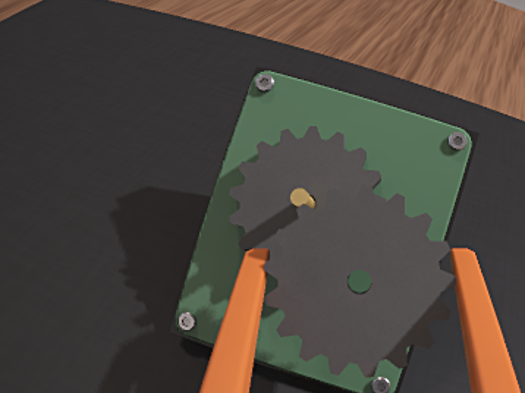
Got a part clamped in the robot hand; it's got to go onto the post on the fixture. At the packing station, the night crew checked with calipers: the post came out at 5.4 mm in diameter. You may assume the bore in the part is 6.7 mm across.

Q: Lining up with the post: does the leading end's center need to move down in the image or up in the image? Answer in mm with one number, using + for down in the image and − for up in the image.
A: -24.7
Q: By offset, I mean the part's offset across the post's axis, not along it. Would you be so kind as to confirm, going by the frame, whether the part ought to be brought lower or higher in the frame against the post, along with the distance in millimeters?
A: Higher, 24.7 mm
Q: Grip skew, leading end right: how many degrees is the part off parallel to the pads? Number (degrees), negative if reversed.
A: 1
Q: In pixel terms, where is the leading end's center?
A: (359, 280)
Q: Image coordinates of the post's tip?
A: (299, 197)
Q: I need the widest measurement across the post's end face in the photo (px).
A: 18
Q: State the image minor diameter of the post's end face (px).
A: 18
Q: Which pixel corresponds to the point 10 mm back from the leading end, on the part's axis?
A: (359, 282)
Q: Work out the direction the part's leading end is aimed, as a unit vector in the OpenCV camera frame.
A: [0.02, 0.04, 1.00]
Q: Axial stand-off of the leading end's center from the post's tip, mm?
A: Hard to tell when looking along the axis: roughly 0 to 10 mm. A look from the side would settle it.
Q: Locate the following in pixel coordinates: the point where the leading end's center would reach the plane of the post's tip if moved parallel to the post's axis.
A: (359, 280)
